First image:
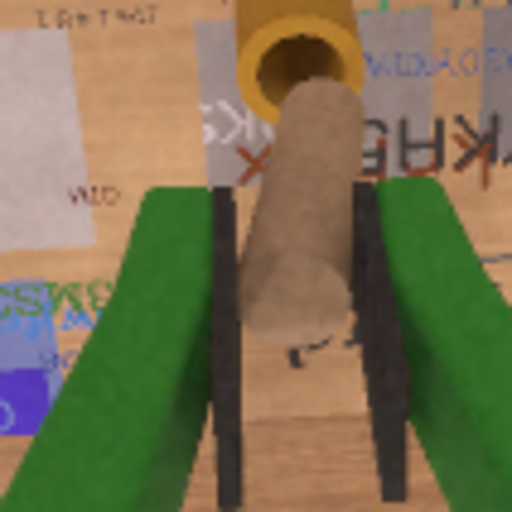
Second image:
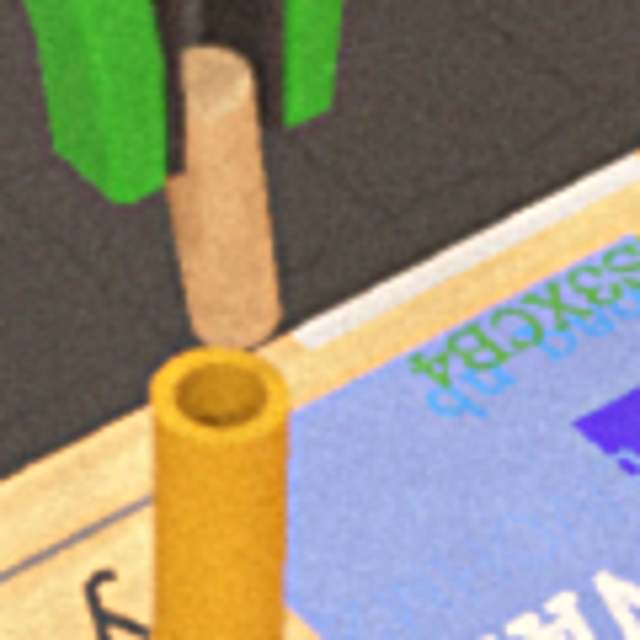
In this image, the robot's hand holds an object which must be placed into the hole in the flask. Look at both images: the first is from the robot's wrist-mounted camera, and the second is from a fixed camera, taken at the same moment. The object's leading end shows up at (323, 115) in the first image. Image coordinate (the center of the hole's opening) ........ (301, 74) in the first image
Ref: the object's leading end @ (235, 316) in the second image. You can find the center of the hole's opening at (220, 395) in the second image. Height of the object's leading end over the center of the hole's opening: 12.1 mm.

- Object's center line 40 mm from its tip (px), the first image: (291, 298)
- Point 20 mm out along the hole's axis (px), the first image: (309, 147)
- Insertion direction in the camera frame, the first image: [-0.08, -0.51, 0.85]
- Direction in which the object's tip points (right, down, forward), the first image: [0.07, -0.52, 0.85]
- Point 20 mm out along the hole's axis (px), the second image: (222, 276)
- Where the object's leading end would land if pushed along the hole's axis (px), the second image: (234, 388)
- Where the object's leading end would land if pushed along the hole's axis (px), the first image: (317, 73)
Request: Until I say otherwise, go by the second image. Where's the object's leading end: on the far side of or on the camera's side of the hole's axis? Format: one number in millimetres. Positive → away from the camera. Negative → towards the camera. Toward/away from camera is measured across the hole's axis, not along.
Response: +1
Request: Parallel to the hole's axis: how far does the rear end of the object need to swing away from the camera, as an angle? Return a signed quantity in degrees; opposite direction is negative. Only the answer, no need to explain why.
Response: +5
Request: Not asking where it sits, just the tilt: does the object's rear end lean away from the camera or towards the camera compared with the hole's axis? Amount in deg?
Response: Towards, 5°
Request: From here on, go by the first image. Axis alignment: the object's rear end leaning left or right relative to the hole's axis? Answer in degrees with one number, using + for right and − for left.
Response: -8
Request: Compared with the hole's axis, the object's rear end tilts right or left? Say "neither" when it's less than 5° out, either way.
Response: Left
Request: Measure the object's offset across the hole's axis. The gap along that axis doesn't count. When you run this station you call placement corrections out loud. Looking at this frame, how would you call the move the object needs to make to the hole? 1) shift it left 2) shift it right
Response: 1
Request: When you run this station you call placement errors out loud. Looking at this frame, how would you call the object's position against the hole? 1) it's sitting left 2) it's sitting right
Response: 2
